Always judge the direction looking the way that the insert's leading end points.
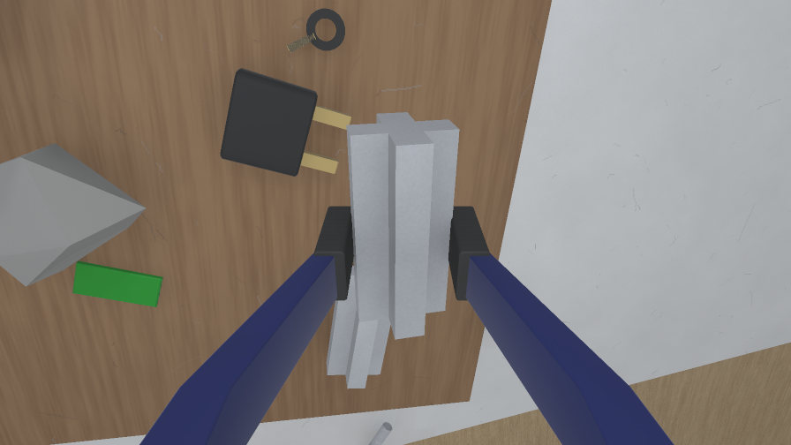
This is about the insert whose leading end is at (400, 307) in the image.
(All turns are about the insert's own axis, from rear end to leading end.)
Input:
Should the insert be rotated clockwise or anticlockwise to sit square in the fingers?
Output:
Clockwise

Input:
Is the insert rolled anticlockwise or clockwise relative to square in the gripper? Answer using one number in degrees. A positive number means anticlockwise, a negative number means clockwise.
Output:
11.4

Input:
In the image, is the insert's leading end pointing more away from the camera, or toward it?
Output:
Away
